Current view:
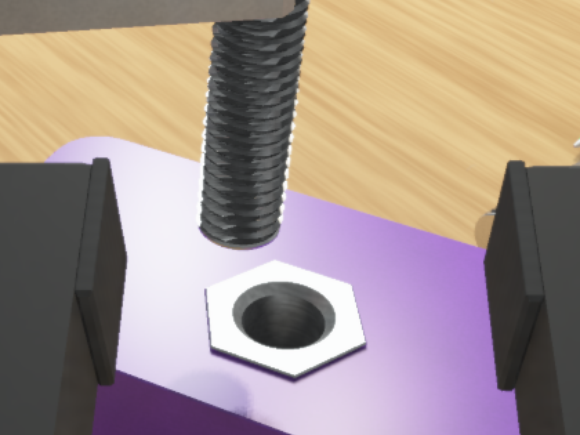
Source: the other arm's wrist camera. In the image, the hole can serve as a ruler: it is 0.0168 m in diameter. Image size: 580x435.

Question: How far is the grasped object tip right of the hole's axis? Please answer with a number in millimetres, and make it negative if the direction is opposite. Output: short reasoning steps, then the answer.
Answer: Tip at [238, 226], hole at [284, 314]
Gap along the axis ≈ 22.6 mm
Pushed straight in, it lands at [233, 318]
Its miss has a component of 50.3 px left
Scale that way ≈ 5.06 px/mm
Offset = 50.3 / 5.06 = 9.9 mm
Final answer: -9.9

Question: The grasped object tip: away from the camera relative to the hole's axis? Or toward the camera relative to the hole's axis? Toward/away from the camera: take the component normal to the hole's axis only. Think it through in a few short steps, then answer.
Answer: Tip at [238, 226], hole at [284, 314]
Gap along the axis ≈ 22.6 mm
Pushed straight in, it lands at [233, 318]
Its miss has a component of 8.2 px toward the camera
Scale that way ≈ 3.34 px/mm
Offset = 8.2 / 3.34 = 2.5 mm
Final answer: toward
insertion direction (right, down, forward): [-0.05, 0.80, 0.60]
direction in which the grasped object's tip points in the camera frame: [-0.09, 0.80, 0.59]
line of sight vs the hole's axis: 49 degrees
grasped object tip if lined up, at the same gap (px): [292, 222]
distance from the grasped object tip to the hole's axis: 10.2 mm
